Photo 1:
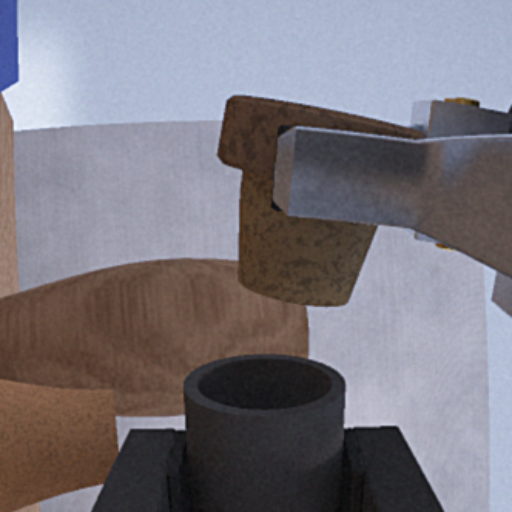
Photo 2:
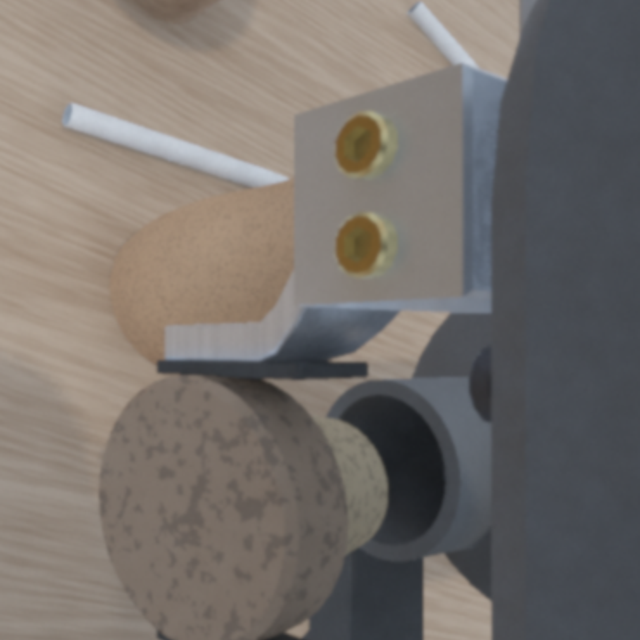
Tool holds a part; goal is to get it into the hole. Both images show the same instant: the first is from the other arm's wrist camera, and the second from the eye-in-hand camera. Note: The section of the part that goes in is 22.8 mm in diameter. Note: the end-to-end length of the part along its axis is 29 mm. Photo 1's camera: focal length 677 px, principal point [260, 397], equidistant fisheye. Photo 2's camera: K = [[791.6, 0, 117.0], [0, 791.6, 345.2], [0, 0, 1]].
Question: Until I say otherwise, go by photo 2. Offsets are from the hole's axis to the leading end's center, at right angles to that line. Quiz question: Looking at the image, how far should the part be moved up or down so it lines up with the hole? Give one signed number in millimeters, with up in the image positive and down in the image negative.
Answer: +1 mm
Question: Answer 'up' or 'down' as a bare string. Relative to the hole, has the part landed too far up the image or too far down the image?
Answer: down
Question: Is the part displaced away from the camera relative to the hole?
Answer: No
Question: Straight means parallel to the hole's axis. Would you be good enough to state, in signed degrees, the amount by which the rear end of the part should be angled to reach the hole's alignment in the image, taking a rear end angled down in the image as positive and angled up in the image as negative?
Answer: -2°
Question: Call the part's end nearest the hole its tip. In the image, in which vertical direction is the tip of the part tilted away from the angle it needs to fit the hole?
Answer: Up
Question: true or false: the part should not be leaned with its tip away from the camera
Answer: true
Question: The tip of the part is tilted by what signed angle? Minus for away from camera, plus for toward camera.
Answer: -10°
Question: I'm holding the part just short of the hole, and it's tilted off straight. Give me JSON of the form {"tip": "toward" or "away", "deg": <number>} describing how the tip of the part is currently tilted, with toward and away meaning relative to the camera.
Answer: {"tip": "away", "deg": 10}
